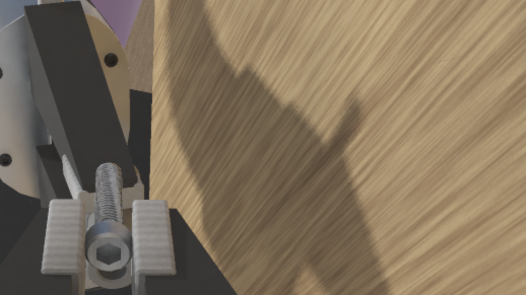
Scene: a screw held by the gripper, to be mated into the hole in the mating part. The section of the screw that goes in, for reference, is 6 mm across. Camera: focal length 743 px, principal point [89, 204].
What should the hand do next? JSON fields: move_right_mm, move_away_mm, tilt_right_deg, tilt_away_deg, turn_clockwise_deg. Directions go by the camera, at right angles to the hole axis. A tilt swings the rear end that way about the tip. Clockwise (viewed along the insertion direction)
{"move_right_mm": 0.9, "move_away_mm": 32.9, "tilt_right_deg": 0, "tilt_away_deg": 5, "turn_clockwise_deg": 0}
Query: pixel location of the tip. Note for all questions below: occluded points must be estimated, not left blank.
[108, 173]
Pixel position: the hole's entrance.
[112, 270]
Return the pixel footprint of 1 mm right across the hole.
3.9
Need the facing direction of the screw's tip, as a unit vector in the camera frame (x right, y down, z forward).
[0.02, -0.55, 0.83]
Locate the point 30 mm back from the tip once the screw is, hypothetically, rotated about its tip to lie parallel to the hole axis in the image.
[108, 263]
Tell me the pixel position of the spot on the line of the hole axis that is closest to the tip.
[112, 278]
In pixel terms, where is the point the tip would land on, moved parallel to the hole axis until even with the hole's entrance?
[108, 166]
